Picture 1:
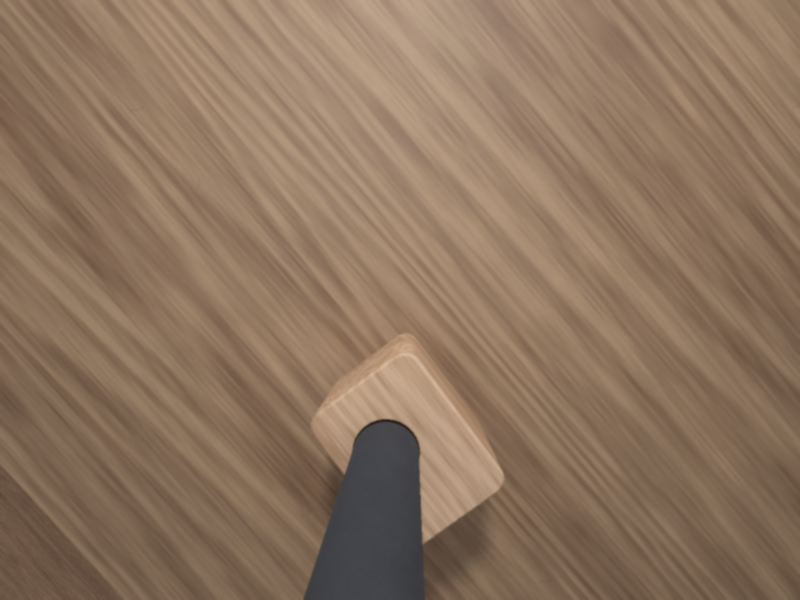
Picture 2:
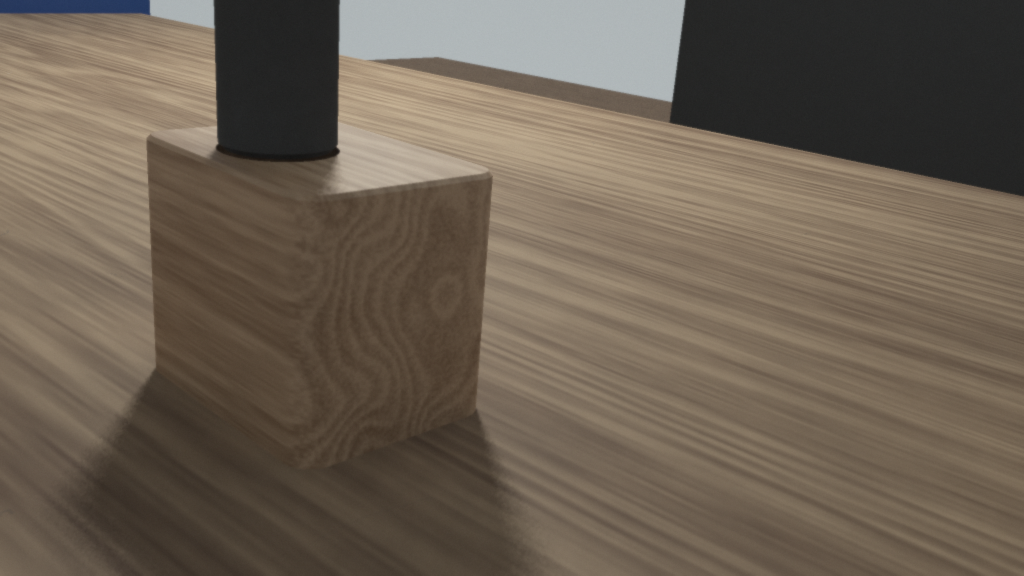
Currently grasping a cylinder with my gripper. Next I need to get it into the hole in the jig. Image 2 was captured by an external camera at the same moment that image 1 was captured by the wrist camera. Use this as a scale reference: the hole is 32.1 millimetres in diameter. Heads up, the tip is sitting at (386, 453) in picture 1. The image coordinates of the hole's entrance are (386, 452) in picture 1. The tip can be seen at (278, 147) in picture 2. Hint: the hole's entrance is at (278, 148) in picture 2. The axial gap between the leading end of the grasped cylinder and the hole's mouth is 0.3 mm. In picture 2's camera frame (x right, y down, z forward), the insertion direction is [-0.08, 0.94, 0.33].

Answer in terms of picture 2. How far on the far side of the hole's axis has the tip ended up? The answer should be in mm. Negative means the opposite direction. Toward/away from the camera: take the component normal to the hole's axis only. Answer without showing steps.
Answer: -0.3
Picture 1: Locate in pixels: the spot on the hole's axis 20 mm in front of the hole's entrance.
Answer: (383, 470)
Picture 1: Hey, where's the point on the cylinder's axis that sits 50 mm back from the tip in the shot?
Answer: (378, 508)
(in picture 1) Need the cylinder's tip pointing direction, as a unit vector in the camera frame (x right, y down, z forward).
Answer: [0.03, -0.06, 1.00]
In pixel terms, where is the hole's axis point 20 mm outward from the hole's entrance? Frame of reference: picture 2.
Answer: (278, 72)
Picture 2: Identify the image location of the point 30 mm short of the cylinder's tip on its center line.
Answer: (277, 31)
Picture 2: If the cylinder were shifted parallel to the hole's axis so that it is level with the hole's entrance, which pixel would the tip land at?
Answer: (278, 148)
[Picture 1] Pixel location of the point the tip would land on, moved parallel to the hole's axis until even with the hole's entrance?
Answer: (386, 452)
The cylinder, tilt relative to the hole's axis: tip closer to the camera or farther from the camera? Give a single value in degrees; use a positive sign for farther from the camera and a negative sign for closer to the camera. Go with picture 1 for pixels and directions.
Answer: 0
